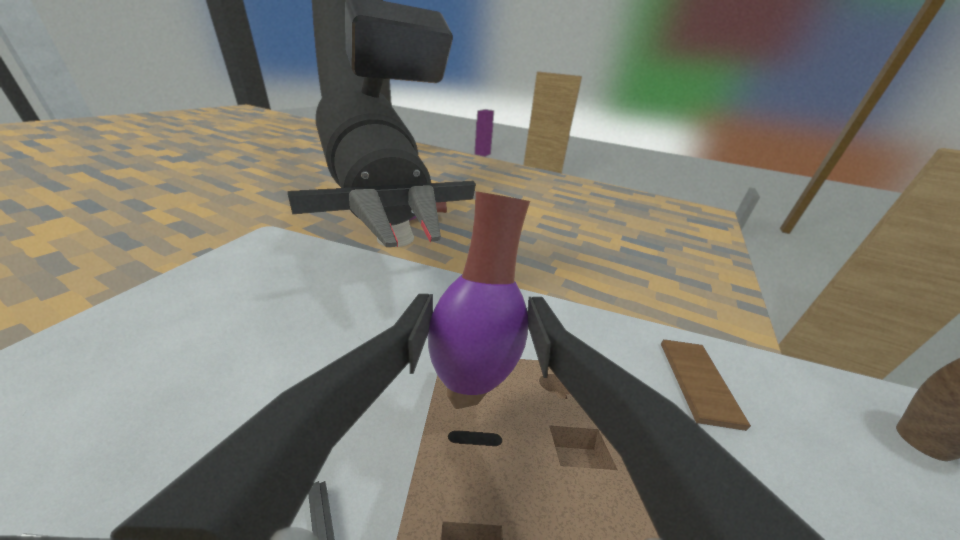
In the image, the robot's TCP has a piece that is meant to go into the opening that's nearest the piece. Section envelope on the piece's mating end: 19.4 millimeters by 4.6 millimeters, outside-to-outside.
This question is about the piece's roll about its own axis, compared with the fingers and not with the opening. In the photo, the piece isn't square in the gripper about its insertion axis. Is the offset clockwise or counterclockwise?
Counterclockwise

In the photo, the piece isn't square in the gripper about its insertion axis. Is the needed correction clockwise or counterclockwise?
Clockwise

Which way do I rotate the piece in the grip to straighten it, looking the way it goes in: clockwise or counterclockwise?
clockwise

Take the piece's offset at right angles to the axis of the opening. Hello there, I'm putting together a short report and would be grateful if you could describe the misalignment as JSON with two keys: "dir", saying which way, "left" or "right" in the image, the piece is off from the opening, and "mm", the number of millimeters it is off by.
{"dir": "left", "mm": 4.8}

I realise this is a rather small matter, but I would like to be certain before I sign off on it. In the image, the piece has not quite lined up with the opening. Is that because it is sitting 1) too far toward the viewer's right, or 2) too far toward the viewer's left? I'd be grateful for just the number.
2

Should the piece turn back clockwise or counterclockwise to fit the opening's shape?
clockwise

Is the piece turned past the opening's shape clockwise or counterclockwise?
counterclockwise

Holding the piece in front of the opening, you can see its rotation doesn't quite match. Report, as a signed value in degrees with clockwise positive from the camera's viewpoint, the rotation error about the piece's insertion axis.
-31 degrees

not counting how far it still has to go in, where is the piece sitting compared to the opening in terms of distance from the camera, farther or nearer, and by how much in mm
farther, 3.6 mm

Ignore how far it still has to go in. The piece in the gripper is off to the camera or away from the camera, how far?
Away from the camera, 3.6 mm.

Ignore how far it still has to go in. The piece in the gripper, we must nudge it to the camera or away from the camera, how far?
To the camera, 3.6 mm.

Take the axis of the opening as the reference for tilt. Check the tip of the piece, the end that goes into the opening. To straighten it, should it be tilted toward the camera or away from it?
Away from it

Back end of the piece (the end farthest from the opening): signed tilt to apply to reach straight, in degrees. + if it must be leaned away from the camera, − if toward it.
-2°

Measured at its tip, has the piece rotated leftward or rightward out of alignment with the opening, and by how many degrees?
Leftward, 5°

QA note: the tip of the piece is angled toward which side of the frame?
Left
